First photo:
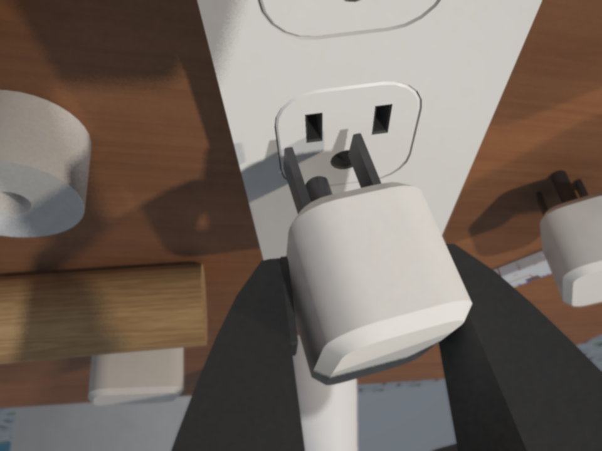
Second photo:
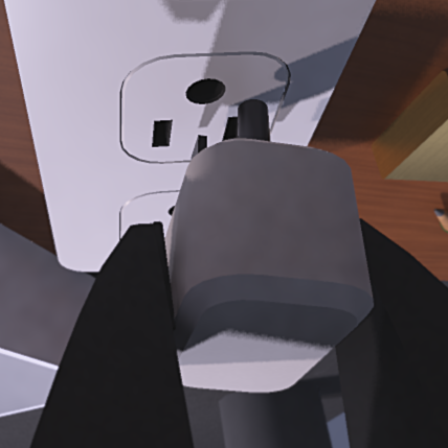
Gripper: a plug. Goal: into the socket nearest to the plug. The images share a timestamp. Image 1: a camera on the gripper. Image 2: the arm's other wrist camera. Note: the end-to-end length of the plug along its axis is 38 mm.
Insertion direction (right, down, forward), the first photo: [-0.12, -0.86, 0.49]
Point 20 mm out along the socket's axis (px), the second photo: (220, 219)
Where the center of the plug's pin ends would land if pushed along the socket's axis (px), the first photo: (315, 147)
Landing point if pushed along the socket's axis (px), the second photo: (238, 110)
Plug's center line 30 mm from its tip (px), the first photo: (370, 312)
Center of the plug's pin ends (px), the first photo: (318, 165)
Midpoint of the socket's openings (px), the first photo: (346, 141)
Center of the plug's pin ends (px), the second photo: (242, 131)
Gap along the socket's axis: 4 mm
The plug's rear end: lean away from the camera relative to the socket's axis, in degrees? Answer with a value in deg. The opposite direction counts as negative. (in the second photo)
-7
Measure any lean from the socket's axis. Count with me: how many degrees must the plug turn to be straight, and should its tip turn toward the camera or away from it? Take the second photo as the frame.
7 degrees, toward the camera.
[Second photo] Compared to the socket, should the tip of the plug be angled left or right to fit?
Left.
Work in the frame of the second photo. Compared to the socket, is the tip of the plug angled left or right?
Right.
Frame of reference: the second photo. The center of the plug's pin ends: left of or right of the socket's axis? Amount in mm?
Right, 6 mm
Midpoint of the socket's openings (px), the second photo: (201, 114)
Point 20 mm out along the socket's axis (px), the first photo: (365, 230)
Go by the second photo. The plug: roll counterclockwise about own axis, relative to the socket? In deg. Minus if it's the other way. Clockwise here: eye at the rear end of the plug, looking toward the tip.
-5
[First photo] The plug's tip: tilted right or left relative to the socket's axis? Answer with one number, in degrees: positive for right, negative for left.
-8
